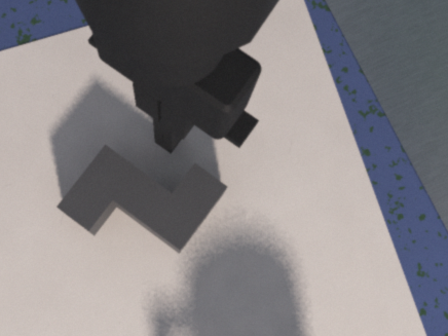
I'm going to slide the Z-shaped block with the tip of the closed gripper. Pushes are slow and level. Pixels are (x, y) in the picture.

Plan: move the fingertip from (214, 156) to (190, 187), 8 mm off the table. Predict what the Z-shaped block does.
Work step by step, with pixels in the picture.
In the picture, it goes mostly down.
The center of mass is at (143, 200).
The push's line passes right of the center of mass.
Pushing down, right of the center of mass, turns it clockwise.
Answer: It slides, and turns clockwise by about 10° (seen from above).
